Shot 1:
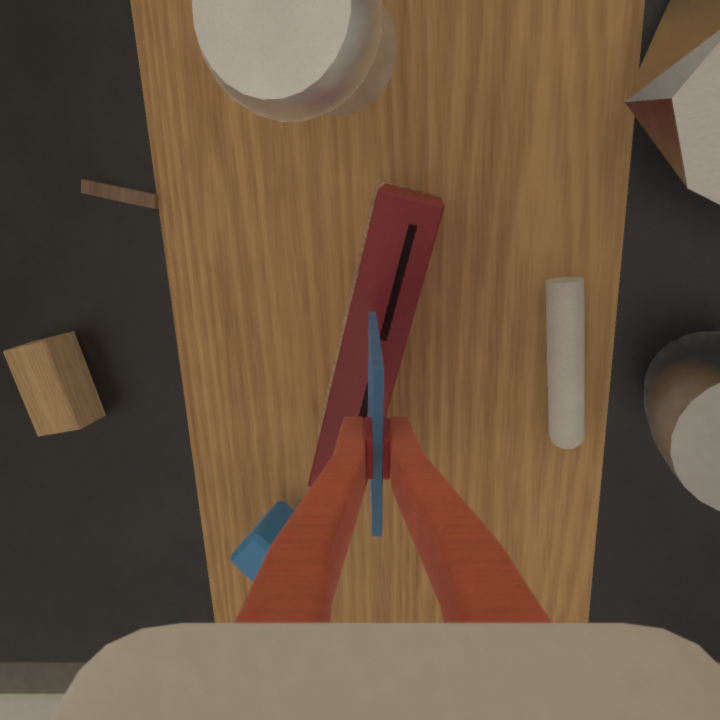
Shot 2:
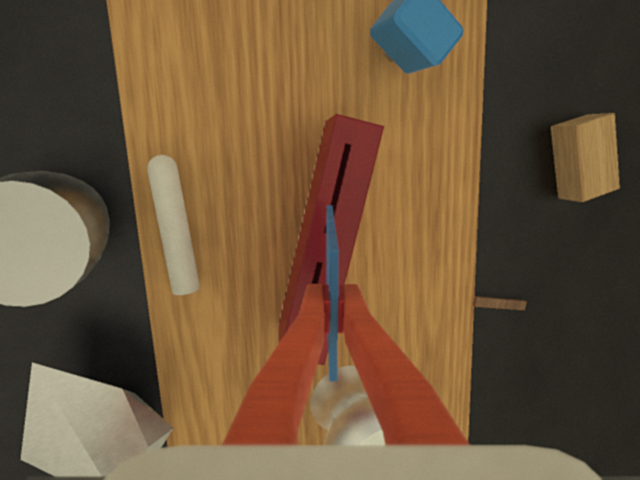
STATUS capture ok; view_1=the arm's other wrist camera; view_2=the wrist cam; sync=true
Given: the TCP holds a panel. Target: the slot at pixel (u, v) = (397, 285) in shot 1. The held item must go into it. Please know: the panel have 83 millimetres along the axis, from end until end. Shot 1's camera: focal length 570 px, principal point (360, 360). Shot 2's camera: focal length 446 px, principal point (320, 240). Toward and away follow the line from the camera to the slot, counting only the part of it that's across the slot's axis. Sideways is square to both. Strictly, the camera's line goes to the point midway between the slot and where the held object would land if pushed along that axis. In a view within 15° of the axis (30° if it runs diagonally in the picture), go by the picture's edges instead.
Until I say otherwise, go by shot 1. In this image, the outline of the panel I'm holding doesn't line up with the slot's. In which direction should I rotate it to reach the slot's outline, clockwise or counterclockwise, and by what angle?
Clockwise, 14°.
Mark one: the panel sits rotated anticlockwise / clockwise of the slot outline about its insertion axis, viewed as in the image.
anticlockwise
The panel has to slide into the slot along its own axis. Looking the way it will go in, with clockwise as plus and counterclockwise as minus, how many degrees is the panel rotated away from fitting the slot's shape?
-14°
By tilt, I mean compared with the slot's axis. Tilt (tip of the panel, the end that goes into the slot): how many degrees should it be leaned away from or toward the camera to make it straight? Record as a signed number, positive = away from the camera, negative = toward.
-6°
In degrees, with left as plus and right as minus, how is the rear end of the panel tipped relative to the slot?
-5°
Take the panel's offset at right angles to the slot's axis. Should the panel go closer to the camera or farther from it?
Closer
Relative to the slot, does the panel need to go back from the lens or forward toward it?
Forward toward the lens, 34.6 mm.
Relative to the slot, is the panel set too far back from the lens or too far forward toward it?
Too far back from the lens, 34.6 mm.
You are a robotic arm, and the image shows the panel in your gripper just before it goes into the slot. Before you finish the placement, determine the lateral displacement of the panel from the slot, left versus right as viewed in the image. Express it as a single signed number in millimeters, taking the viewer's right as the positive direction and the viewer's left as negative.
-2.9 mm
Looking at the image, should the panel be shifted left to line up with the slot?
No
